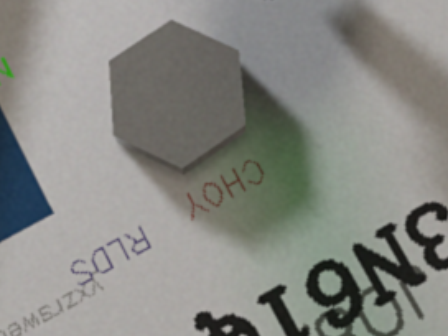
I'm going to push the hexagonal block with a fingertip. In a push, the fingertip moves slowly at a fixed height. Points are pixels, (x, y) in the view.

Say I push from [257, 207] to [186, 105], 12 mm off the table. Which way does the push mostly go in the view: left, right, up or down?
up

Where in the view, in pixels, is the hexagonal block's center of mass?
[177, 97]

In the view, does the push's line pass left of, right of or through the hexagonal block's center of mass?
Through it

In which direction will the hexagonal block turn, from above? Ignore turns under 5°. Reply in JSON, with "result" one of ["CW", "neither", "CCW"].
{"result": "neither"}
